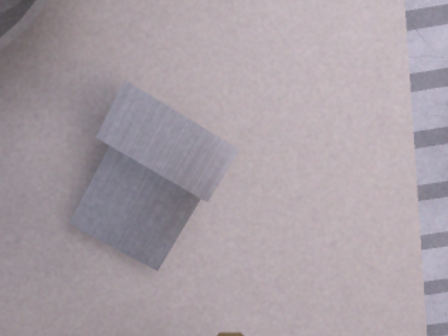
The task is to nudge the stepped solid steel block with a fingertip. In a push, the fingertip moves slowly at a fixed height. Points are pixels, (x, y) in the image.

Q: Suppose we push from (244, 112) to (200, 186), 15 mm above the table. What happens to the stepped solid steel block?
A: It slides, and turns clockwise by about 40° (seen from above).
